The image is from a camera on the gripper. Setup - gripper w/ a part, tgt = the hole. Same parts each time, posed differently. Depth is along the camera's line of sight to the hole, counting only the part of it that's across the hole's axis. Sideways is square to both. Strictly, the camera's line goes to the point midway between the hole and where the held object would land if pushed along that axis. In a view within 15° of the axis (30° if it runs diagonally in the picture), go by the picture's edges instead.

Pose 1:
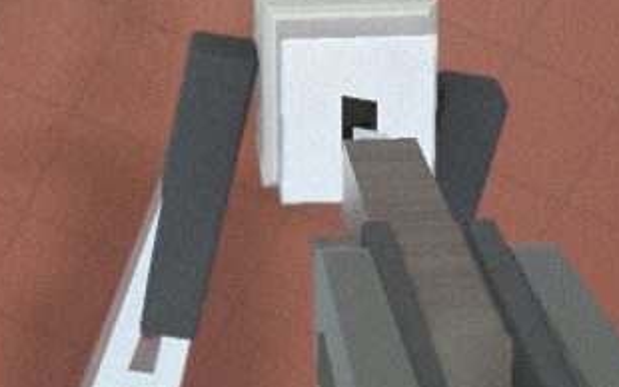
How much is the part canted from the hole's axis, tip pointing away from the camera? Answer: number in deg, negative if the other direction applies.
0
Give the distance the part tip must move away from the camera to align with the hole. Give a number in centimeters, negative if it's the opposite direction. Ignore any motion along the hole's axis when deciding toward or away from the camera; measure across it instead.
0.0
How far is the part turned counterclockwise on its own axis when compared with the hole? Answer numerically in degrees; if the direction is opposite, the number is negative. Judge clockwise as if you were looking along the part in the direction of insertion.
0
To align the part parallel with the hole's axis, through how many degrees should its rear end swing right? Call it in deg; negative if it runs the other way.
0
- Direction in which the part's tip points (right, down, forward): [0.03, -0.28, 0.96]

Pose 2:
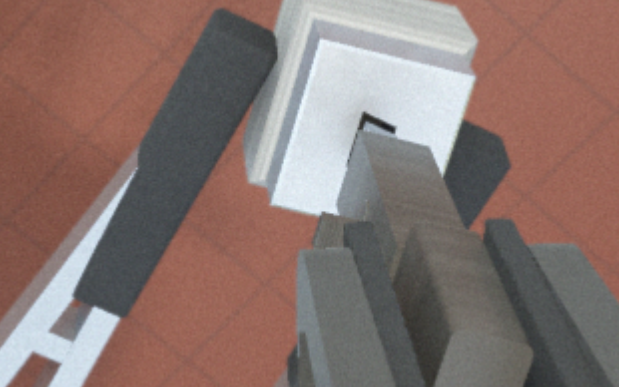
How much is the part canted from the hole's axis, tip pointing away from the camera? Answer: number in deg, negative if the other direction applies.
0
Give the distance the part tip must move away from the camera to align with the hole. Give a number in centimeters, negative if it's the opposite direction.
0.0
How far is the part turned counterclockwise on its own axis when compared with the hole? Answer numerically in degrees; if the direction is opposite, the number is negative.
0
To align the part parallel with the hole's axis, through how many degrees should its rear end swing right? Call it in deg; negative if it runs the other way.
0
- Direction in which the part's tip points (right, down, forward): [0.04, -0.29, 0.96]

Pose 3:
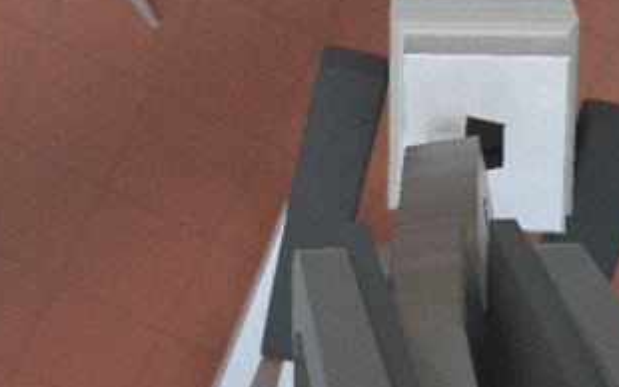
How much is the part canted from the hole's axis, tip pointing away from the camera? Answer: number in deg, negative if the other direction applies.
-1
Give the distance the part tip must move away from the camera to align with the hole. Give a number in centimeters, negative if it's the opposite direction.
0.0
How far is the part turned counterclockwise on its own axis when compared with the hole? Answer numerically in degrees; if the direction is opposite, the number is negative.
12
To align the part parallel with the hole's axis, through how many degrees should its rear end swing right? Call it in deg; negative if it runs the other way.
2
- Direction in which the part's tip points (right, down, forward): [0.22, -0.28, 0.94]

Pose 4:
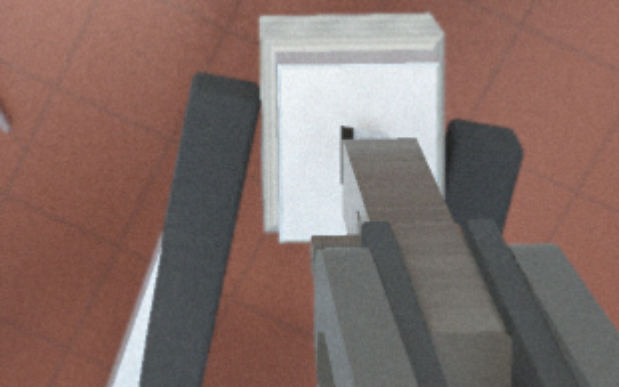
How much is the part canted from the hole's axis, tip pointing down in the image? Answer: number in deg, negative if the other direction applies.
-7
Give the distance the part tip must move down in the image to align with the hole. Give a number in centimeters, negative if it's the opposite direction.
0.0
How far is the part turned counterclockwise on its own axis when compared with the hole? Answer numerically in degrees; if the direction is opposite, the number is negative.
0
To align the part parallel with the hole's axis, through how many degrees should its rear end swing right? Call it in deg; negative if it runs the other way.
-3
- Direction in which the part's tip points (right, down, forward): [0.03, -0.28, 0.96]

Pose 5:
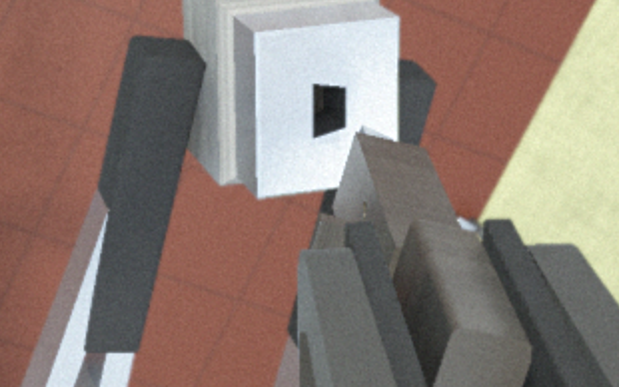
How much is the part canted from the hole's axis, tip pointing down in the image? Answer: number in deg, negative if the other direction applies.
-2
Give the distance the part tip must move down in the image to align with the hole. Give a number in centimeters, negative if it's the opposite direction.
-0.1
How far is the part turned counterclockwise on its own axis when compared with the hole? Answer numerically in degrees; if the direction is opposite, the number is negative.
-16
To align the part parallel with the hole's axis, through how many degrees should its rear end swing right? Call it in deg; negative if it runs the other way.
15
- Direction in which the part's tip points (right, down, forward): [0.03, -0.28, 0.96]

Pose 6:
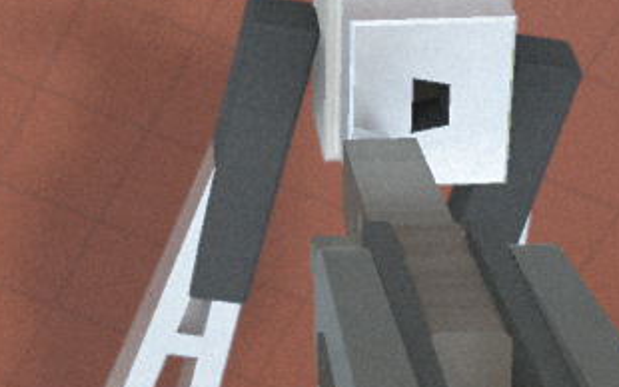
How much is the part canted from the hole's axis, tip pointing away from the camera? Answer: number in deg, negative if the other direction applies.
6
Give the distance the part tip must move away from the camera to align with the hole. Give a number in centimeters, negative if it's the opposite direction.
-0.2
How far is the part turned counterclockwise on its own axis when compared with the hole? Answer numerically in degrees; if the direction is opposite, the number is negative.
0
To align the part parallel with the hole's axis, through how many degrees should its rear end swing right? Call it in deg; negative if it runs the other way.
-2
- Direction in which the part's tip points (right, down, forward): [0.03, -0.28, 0.96]

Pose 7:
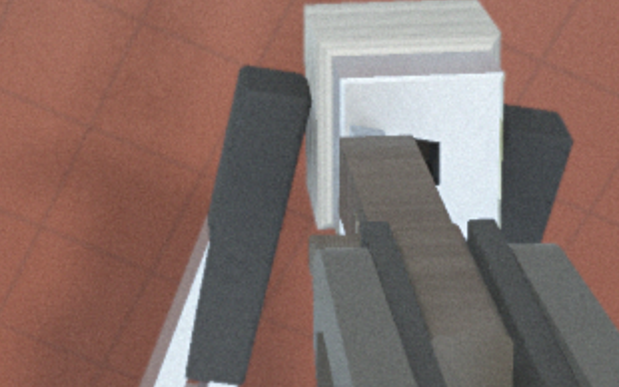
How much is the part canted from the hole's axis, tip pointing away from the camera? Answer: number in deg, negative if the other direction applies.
-1
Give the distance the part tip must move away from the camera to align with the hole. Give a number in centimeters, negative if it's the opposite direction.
0.4
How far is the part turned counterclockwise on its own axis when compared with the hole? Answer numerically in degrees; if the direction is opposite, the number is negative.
0
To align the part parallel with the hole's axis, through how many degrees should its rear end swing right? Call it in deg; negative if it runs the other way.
0
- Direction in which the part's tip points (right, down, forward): [0.02, -0.29, 0.96]

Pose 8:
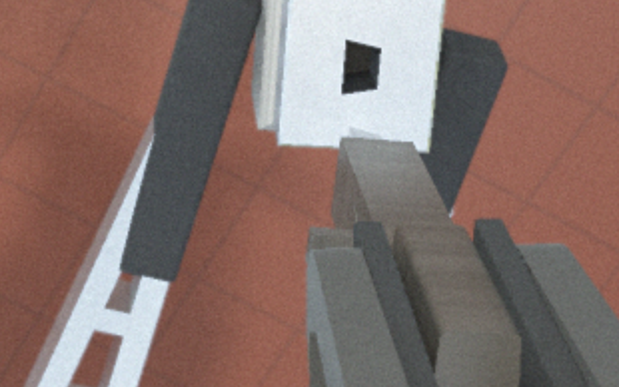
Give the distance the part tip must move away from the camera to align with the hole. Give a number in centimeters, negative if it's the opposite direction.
-0.5
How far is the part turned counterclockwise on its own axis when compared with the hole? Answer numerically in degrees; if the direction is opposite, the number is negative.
-2
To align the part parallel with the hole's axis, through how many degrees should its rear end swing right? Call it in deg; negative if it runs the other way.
-1
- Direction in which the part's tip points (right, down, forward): [0.01, -0.28, 0.96]
